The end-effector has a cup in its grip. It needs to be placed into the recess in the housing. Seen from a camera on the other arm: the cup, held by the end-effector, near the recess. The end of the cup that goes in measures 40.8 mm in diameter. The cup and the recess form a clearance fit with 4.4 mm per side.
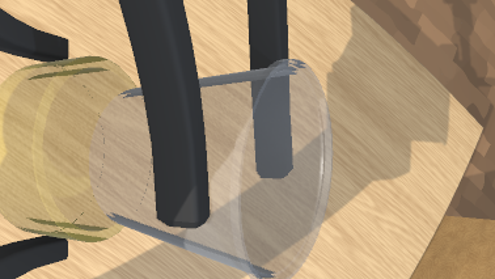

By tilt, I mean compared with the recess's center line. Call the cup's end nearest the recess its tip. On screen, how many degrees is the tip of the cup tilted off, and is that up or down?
4°, up
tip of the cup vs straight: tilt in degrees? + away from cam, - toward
+6°
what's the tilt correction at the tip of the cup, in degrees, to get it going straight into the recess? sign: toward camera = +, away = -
+6°
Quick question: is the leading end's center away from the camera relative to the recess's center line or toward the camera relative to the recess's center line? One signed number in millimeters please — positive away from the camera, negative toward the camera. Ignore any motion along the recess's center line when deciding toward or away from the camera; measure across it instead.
4
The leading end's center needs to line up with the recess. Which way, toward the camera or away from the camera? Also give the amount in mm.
toward, 4 mm
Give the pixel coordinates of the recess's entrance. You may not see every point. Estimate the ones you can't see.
(101, 149)
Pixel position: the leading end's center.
(138, 157)
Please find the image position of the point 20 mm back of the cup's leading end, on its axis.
(193, 163)
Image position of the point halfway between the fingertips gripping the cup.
(237, 197)
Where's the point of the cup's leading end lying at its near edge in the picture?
(88, 156)
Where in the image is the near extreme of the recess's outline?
(42, 148)
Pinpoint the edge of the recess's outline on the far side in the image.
(147, 150)
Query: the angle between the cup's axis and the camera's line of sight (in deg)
49°
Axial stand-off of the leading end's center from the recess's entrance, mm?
11 mm
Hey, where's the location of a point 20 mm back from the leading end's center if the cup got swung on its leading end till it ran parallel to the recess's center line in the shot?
(198, 158)
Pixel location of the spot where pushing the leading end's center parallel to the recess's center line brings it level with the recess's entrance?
(109, 157)
